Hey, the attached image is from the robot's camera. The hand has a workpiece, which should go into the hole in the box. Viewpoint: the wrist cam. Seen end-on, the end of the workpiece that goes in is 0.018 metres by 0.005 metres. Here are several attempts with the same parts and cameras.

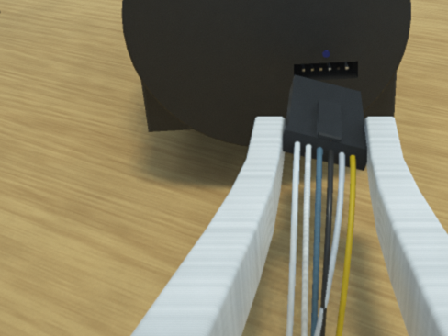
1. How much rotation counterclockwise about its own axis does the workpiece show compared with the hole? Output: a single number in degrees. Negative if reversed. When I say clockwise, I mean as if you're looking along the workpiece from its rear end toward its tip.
-16
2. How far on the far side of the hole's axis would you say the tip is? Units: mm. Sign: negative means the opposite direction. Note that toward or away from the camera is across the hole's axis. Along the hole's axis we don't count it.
-0.9
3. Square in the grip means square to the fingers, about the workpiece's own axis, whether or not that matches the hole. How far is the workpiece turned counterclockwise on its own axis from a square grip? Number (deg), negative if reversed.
-16
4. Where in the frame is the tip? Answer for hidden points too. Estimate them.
[325, 90]
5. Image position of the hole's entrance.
[326, 71]
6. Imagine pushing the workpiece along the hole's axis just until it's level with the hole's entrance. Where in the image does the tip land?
[319, 70]

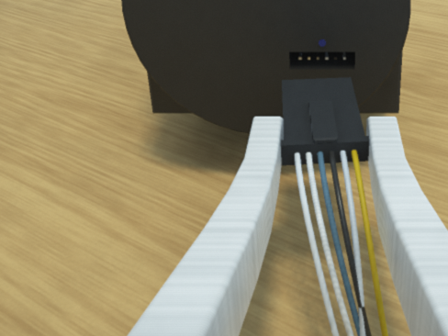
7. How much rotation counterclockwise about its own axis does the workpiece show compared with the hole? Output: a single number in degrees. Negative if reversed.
0
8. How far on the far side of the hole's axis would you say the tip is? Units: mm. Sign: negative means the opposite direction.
2.0
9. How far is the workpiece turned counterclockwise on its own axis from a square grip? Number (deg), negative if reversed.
0
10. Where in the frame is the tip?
[316, 86]
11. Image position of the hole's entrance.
[322, 60]
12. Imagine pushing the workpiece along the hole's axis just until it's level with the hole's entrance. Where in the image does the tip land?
[316, 67]

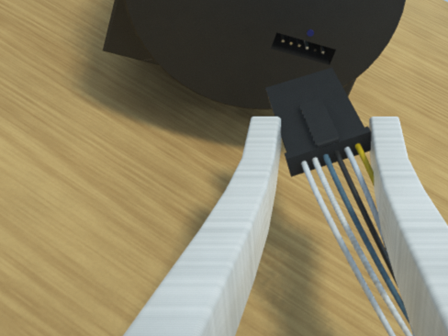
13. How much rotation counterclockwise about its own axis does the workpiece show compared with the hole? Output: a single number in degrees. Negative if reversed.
32
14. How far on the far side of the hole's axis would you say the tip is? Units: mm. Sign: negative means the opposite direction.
0.1
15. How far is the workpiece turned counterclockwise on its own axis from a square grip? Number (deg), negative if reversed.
10
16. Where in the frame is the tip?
[300, 84]
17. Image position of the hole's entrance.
[303, 49]
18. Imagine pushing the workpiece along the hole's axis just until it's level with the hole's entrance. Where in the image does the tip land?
[294, 51]

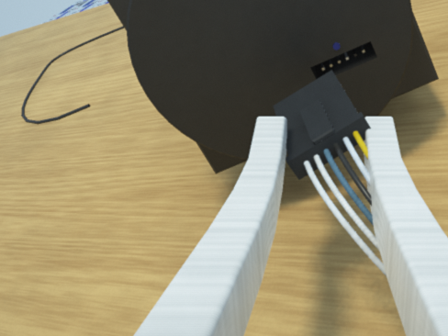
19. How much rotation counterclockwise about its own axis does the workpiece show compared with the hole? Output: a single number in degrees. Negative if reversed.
5
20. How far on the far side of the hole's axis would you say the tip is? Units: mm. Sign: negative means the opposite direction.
1.5
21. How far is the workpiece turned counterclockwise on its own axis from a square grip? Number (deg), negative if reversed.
29
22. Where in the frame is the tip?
[306, 94]
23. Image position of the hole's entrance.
[343, 62]
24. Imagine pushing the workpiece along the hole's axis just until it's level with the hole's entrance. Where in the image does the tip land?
[304, 76]

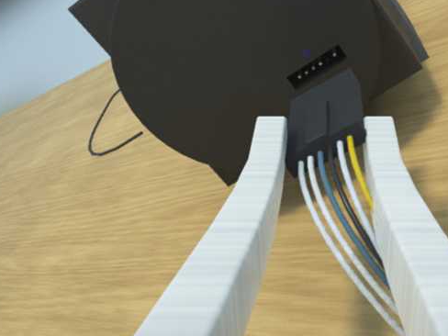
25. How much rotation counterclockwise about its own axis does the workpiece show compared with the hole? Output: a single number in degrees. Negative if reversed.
-3
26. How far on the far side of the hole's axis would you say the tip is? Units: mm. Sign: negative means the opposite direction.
-1.1
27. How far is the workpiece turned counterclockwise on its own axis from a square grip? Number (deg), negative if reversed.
31
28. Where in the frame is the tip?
[325, 90]
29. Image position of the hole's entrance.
[317, 68]
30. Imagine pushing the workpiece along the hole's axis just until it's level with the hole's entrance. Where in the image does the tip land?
[323, 64]

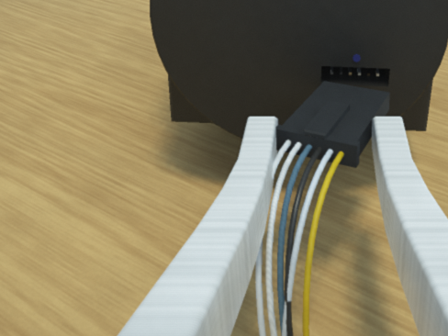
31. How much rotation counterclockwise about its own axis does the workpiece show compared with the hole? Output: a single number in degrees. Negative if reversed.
3
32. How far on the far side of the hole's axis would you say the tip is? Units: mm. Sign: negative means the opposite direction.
2.4
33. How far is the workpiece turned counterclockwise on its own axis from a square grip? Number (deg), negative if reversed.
0
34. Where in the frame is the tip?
[356, 94]
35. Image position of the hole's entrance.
[355, 76]
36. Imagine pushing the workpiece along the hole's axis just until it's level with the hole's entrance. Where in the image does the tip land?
[355, 84]

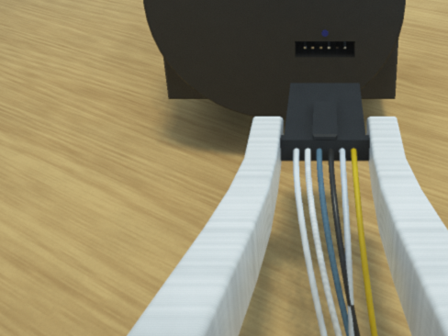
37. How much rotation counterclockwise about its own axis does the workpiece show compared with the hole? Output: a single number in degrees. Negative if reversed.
0
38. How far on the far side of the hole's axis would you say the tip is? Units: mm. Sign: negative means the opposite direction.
0.0
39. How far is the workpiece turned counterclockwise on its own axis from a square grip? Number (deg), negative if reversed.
0
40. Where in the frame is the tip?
[324, 90]
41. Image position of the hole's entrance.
[324, 49]
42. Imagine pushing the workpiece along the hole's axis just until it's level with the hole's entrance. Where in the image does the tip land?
[324, 49]

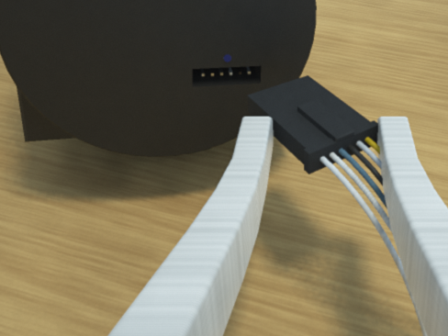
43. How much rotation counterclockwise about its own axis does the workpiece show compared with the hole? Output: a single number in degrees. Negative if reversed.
5
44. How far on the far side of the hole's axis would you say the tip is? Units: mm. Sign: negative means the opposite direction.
3.0
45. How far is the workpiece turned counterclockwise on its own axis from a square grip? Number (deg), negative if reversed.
-2
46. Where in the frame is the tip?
[278, 92]
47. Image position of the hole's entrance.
[227, 76]
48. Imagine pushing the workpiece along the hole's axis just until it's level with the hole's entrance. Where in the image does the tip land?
[268, 71]
